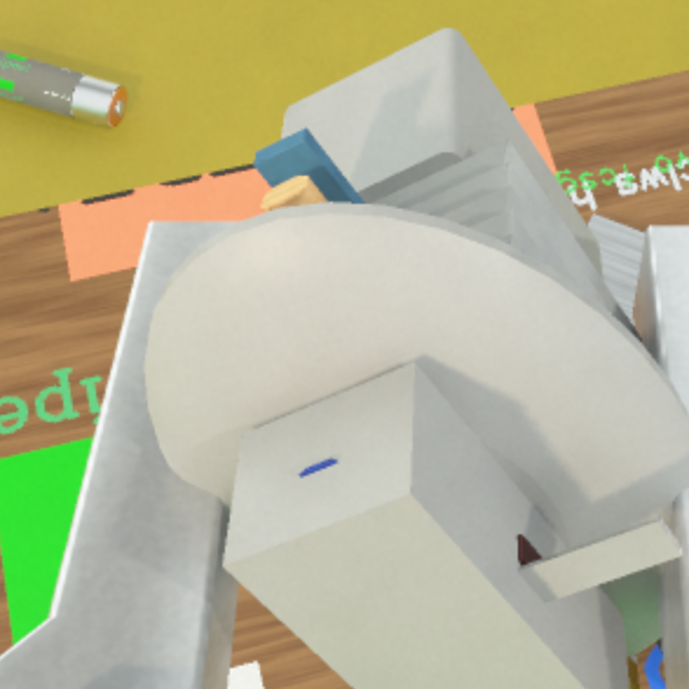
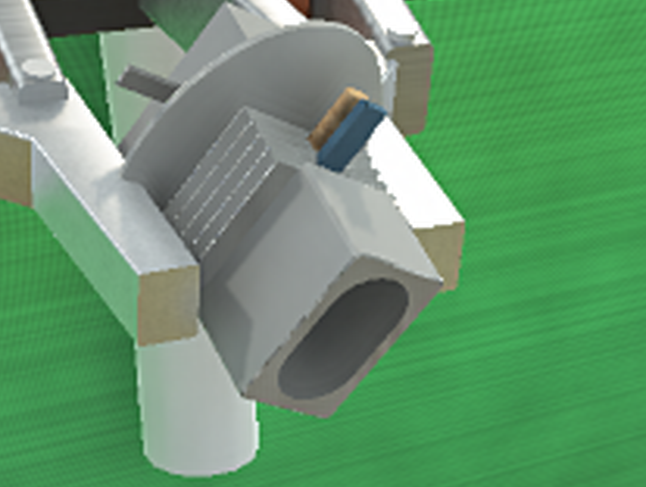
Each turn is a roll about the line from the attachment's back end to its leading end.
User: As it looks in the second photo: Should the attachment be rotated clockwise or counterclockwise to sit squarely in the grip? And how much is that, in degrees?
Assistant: 30.5 deg counterclockwise
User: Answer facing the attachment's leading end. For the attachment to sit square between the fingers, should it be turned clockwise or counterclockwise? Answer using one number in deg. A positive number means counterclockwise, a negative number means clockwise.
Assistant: 30.5
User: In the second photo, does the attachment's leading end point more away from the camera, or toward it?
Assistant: toward
